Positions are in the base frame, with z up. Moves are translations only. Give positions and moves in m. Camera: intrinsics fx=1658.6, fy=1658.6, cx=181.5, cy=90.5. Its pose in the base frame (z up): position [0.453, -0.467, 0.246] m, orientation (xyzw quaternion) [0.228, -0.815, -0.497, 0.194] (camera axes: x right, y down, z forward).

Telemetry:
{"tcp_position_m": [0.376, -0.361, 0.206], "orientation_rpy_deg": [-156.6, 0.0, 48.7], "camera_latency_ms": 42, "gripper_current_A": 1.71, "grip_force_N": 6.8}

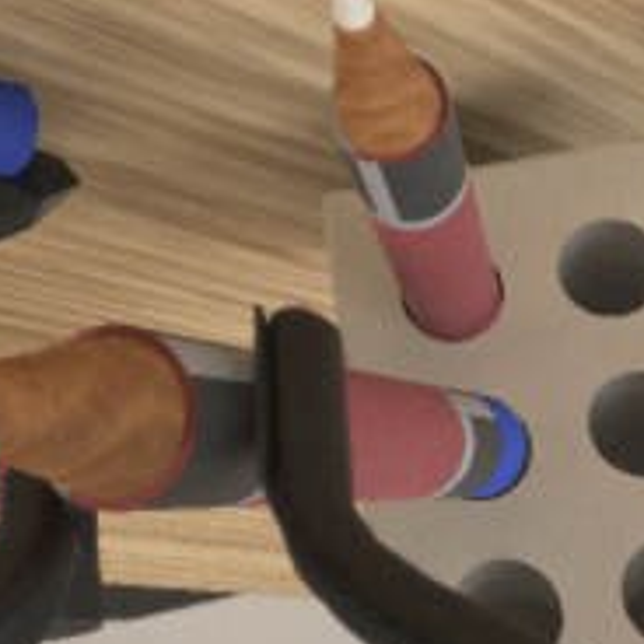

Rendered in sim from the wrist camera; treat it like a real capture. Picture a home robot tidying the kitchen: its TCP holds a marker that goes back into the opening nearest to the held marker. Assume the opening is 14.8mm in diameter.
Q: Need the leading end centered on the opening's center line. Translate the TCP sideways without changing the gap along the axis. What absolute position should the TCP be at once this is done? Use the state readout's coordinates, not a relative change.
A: [0.376, -0.361, 0.204]
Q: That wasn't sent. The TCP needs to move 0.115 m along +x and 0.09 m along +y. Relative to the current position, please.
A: [0.115, 0.090, 0.000]
